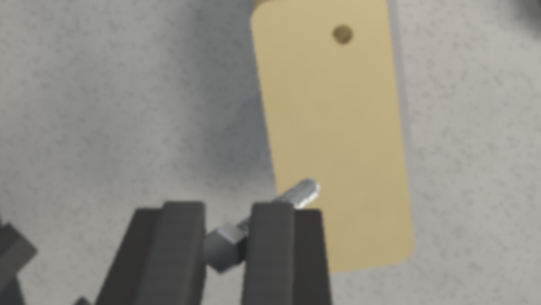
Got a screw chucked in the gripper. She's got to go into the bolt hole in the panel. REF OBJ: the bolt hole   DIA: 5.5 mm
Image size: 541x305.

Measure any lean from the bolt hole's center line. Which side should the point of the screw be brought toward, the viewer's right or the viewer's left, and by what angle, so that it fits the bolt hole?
The viewer's left, 26°
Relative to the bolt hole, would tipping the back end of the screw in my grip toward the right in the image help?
Yes
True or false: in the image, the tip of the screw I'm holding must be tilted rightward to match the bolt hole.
False
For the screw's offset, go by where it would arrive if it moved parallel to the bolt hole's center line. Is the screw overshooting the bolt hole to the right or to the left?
left
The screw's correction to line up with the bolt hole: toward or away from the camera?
Toward
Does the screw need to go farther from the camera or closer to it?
Closer to the camera, by 3 mm.
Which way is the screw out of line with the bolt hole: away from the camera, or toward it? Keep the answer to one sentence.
It is out of line away from the camera.
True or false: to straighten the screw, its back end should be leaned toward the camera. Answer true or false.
false
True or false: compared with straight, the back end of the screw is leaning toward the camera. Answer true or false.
true
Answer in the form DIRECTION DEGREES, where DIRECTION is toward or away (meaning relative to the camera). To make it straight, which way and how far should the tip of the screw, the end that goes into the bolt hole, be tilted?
toward 17
